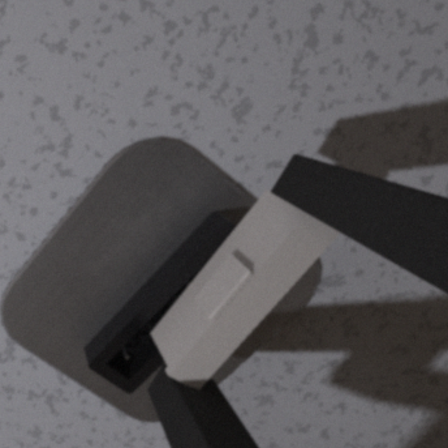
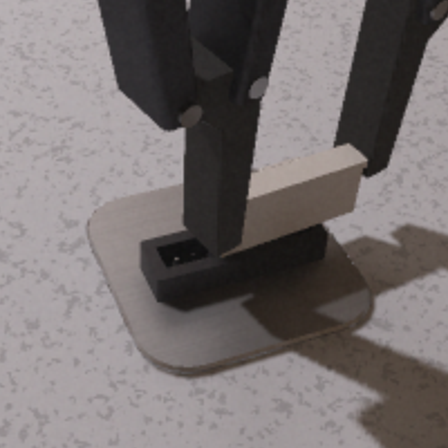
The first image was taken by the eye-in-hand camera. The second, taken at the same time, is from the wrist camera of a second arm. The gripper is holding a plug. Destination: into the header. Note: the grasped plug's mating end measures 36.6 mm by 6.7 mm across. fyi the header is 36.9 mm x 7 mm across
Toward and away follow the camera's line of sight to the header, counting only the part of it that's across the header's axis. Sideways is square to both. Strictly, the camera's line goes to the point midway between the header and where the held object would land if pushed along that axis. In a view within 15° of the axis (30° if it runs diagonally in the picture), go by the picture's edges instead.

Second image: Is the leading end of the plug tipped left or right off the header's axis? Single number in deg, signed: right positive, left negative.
0

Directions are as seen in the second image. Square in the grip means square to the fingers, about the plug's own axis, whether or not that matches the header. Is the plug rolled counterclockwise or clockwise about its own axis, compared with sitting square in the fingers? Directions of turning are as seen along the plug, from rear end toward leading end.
Clockwise
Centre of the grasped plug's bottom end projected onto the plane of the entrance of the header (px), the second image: (282, 226)
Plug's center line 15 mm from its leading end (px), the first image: (247, 304)
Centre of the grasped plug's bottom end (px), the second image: (282, 225)

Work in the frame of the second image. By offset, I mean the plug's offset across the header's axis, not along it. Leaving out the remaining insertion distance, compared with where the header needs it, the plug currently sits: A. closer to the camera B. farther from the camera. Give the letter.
B

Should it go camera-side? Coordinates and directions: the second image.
Yes.

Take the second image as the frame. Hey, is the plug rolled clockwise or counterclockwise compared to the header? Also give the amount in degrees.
Counterclockwise, 6°
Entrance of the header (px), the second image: (235, 238)
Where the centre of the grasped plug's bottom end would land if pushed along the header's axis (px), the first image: (216, 272)
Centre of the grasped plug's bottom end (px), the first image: (217, 273)
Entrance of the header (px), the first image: (175, 314)
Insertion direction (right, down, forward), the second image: [-0.04, 0.74, 0.67]
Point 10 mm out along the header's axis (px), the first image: (189, 337)

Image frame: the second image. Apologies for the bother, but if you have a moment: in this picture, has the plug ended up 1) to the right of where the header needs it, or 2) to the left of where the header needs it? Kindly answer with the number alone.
1

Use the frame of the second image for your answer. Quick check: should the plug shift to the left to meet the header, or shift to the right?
It should shift to the left.
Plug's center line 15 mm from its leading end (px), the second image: (289, 177)
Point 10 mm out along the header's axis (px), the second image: (238, 207)
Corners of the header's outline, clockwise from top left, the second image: (155, 247), (299, 211), (312, 230), (166, 268)

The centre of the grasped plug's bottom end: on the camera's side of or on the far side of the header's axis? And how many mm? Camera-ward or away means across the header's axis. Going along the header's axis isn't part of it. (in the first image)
Camera's side, 3.0 mm
